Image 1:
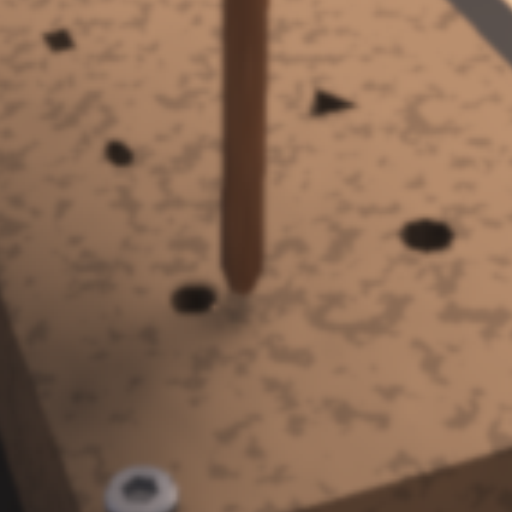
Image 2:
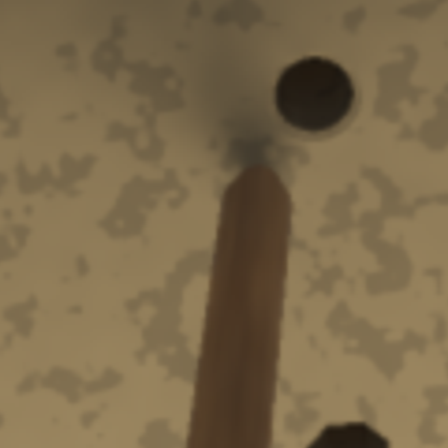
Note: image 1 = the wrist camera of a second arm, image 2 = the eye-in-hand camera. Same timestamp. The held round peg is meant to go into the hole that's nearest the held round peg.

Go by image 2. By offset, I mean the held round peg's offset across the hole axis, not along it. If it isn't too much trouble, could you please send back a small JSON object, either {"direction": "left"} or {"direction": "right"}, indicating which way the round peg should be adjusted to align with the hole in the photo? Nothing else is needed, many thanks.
{"direction": "right"}
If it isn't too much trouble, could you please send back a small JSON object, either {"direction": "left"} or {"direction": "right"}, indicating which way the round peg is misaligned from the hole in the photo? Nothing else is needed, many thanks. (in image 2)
{"direction": "left"}
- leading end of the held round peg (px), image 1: (241,285)
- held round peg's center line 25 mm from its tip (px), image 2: (235,391)
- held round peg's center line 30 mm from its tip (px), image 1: (245,49)
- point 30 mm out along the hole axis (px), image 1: (174,55)
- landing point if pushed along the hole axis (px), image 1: (243,309)
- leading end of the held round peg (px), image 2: (259,185)
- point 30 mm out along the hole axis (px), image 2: (337,313)
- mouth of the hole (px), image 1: (192,296)
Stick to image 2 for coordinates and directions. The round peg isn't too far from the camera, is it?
Yes, it is.
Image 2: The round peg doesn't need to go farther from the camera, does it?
No, it doesn't.
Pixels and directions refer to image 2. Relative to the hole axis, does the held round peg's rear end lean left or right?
left
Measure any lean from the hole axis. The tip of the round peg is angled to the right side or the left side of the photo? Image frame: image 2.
It is angled to the right side.
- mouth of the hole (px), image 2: (314,97)
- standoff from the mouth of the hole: 3.1 mm
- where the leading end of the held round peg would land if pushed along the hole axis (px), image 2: (257,165)
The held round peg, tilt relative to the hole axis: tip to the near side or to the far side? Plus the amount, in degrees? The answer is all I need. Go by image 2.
near side, 2°
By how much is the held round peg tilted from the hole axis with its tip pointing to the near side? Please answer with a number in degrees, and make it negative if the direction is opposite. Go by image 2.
2
